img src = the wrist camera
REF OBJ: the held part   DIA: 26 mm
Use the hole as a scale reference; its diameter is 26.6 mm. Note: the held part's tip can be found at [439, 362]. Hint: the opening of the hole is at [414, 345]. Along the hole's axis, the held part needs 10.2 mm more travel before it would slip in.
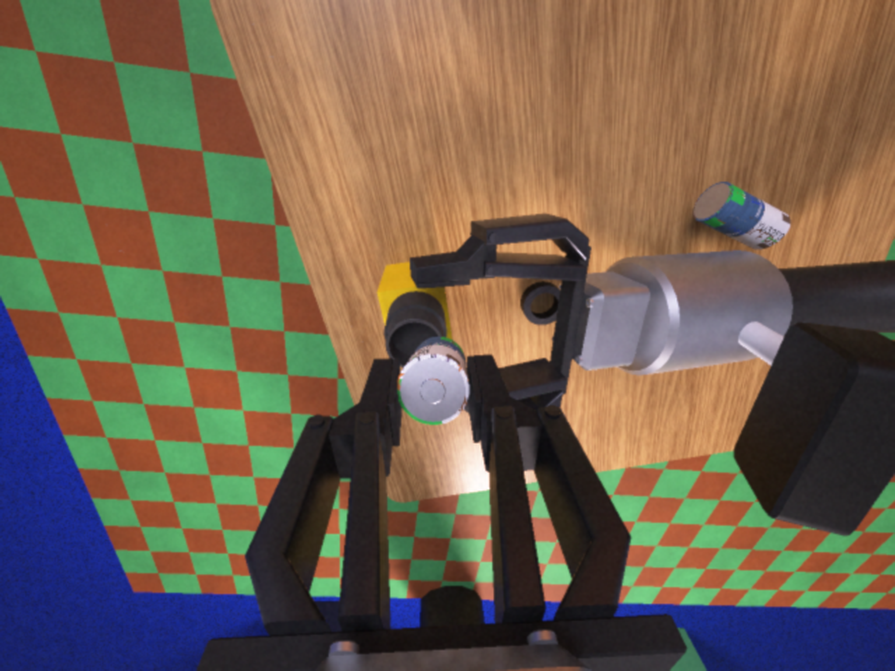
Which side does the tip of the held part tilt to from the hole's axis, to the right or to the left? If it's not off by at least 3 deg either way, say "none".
Right
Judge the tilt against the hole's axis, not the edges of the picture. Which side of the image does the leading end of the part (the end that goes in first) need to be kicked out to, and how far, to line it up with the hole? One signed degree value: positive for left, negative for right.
5°
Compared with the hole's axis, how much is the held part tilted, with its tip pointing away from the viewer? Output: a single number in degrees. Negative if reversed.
+20
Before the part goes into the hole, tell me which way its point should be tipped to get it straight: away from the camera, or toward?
Toward
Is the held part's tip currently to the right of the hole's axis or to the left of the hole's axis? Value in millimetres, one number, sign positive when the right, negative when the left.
+12
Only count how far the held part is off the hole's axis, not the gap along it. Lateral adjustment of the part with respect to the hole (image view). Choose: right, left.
Left
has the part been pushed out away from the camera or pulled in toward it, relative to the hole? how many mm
pushed out away from the camera, 4 mm
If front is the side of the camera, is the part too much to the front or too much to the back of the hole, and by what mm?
Too much to the back, 4 mm.
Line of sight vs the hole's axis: 29 deg
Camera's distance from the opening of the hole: 18.7 cm
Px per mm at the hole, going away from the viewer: 1.7
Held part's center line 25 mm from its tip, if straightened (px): [441, 392]
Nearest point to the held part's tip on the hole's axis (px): [414, 356]
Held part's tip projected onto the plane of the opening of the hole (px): [438, 352]
